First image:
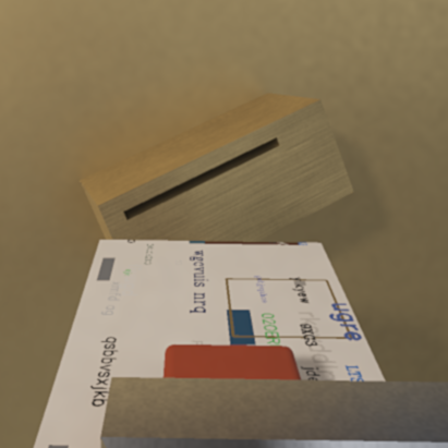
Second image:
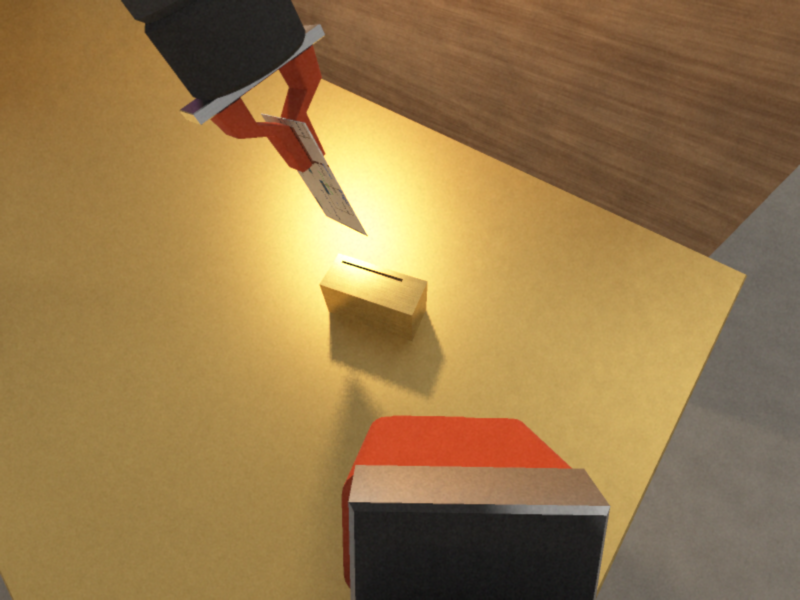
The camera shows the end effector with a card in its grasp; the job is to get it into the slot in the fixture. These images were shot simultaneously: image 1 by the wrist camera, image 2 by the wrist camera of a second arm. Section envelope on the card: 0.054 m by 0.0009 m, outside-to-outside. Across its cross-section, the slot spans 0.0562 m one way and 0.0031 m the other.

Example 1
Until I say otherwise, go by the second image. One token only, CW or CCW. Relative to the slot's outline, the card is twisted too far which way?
CW

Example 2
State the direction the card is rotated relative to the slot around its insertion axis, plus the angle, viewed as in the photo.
clockwise, 22°

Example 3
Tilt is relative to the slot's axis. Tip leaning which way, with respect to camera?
Toward the camera.

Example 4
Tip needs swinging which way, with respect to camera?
Away from the camera.

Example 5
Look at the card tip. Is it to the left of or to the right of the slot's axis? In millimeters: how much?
left, 13.6 mm

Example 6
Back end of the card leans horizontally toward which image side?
Left

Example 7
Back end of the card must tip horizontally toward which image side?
Right

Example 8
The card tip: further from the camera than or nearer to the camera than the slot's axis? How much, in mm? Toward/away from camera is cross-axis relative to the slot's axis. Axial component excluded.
further, 8.1 mm

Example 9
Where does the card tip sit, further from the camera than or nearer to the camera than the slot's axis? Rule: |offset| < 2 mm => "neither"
further

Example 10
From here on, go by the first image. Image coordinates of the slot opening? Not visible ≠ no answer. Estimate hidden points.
x=204, y=177

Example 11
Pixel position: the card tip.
x=210, y=242

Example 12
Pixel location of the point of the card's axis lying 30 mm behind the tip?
x=215, y=308

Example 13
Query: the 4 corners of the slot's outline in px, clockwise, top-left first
x=123, y=211, x=276, y=137, x=279, y=145, x=127, y=220

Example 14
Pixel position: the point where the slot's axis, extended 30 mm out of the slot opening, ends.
x=238, y=196

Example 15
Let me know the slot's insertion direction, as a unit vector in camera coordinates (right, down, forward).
[-0.29, -0.07, 0.96]

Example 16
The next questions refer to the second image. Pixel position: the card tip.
x=346, y=225

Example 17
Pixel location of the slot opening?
x=371, y=270

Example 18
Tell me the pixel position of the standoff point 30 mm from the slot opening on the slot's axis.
x=368, y=247

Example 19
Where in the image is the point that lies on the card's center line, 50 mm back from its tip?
x=312, y=169

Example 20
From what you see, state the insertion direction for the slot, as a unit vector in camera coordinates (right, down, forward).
[0.03, 0.55, 0.83]

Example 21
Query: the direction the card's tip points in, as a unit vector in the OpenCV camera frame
[0.34, 0.60, 0.73]

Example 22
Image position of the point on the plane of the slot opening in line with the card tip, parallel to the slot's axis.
x=354, y=266

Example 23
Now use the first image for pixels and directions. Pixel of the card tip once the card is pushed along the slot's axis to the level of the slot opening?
x=161, y=200
